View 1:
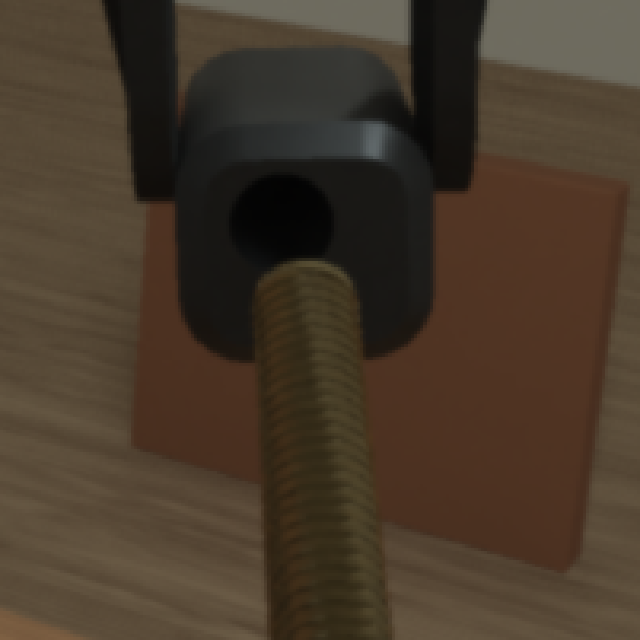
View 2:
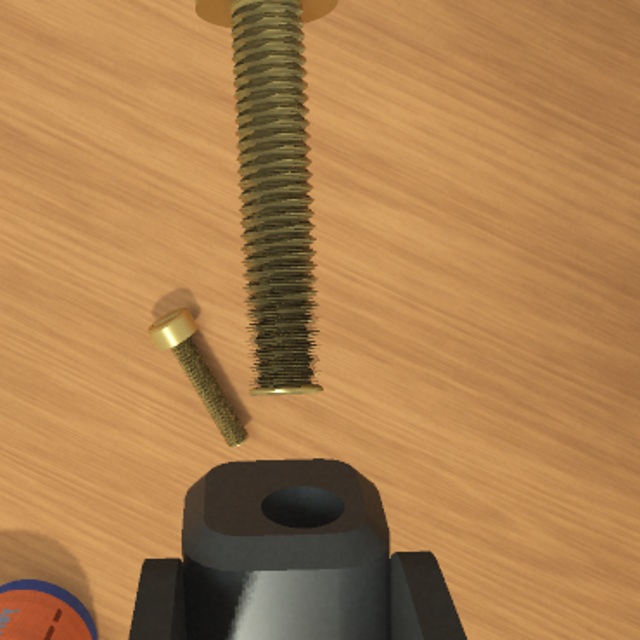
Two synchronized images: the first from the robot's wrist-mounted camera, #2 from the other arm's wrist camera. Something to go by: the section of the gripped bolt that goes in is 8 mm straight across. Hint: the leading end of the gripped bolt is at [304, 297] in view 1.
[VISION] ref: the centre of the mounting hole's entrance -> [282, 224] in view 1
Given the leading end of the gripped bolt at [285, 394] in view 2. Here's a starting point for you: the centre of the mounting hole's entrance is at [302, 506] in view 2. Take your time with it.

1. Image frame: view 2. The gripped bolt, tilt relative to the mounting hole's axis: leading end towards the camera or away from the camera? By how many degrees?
Towards, 23 degrees
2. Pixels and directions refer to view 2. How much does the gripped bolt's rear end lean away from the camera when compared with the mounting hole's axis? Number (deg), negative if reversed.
23
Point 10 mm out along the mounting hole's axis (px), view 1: [285, 263]
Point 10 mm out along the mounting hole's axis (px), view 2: [300, 417]
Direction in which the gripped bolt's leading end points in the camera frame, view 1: [-0.01, -0.60, 0.80]
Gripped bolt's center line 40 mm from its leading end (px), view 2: [266, 15]
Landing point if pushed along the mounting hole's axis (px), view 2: [288, 496]
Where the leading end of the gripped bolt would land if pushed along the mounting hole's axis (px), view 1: [299, 249]
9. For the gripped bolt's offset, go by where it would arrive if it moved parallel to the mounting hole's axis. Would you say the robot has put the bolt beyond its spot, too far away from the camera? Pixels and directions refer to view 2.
Yes
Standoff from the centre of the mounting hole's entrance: 11.6 mm
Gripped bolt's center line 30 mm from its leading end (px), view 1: [329, 618]
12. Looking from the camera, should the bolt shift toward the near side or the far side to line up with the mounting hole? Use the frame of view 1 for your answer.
Near side
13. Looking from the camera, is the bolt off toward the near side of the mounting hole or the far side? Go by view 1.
Far side
